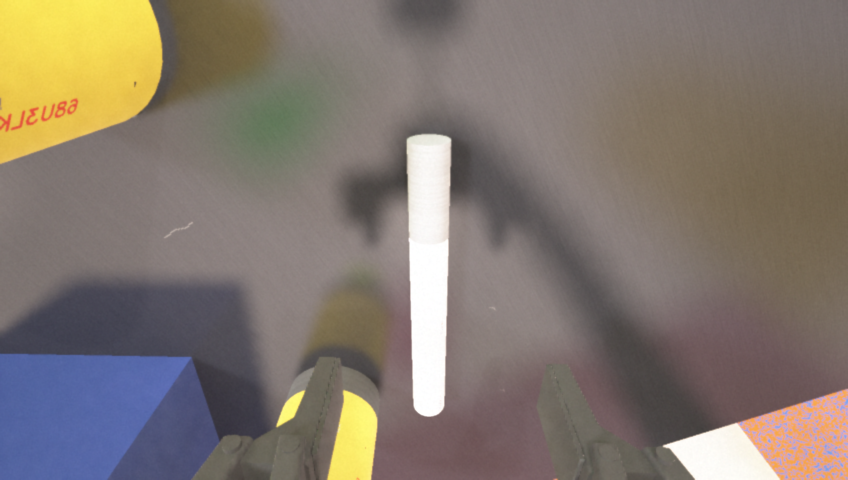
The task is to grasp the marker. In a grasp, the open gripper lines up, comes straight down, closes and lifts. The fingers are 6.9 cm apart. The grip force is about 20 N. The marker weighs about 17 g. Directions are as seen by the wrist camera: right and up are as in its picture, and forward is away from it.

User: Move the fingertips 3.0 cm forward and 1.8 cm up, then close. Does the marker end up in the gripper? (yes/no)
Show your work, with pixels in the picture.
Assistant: Open fingertips: (356, 313) and (520, 318)
Their height above the table: 2.2 cm
Way in: clear.
Between the pads: nothing. They close 0.6 cm short of it.
Answer: no

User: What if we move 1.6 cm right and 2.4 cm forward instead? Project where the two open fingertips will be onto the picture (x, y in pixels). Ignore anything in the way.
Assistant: (394, 359) and (564, 364)

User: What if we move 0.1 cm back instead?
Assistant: (342, 381) and (542, 386)
